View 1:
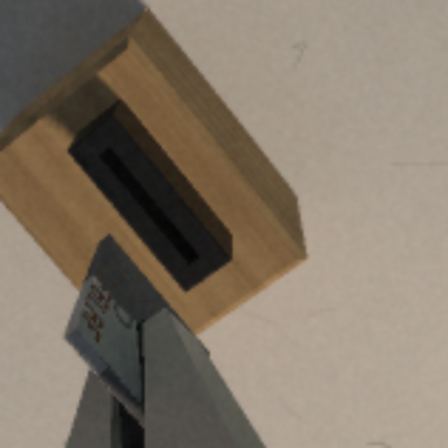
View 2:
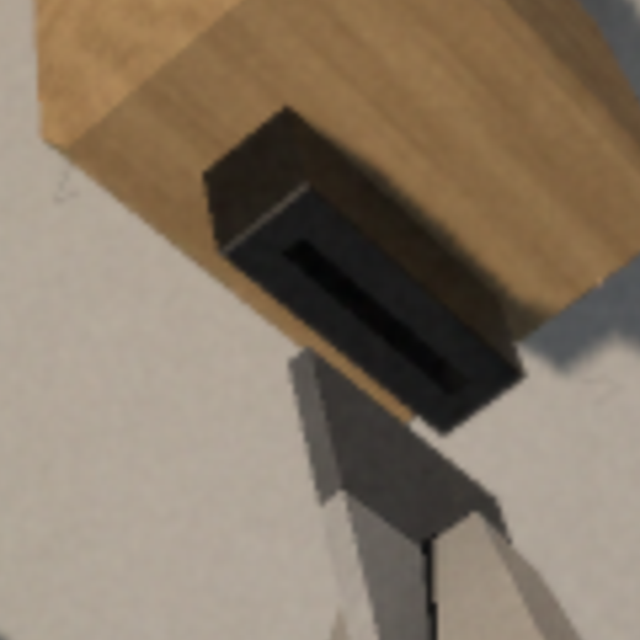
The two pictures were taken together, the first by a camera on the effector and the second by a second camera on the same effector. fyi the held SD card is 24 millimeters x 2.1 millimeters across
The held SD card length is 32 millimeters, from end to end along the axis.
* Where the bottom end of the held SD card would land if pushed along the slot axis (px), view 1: [165, 245]
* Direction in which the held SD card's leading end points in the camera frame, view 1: [0.12, -0.35, 0.93]
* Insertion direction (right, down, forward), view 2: [-0.18, -0.65, 0.74]
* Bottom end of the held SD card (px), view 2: [397, 432]
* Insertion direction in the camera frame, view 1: [0.12, -0.35, 0.93]
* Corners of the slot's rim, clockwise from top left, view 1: [98, 155], [109, 146], [200, 256], [189, 265]
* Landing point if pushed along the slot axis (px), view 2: [350, 263]
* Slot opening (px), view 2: [380, 320]
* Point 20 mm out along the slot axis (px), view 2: [424, 474]
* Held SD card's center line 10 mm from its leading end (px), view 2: [422, 522]
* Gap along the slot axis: 22 mm

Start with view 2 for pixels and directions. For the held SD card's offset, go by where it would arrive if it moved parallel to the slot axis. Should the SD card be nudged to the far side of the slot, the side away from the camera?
Yes

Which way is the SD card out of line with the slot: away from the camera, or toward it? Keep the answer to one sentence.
It is out of line toward the camera.
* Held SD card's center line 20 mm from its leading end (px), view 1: [143, 359]
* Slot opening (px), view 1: [150, 206]
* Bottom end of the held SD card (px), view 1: [155, 297]

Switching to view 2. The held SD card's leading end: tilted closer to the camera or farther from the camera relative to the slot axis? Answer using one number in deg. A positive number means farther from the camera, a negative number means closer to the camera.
0

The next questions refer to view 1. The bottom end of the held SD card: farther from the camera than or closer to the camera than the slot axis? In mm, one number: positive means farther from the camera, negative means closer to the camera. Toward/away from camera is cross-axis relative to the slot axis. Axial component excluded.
6

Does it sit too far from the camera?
Yes.
